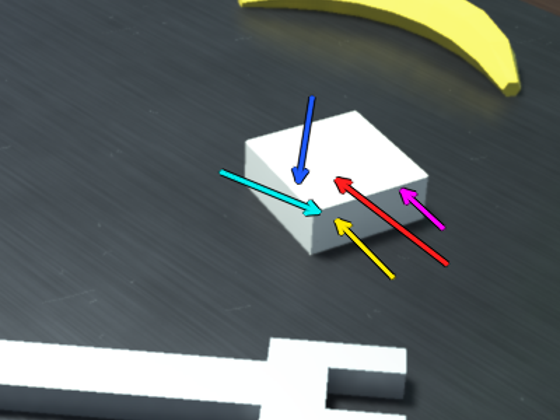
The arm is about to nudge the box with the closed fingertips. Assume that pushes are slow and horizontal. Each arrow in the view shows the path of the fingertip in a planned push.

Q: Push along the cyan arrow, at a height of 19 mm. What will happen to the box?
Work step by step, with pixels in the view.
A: The push goes from [221, 172] to [318, 211].
In the view, it goes mostly right.
The center of mass is at [334, 179]. Projected to the push's height, it's at [335, 167].
The push's line passes below the center of mass.
Pushing right, below the center of mass, turns it counterclockwise.
Answer: It slides, and turns counterclockwise by about 15° (seen from above).
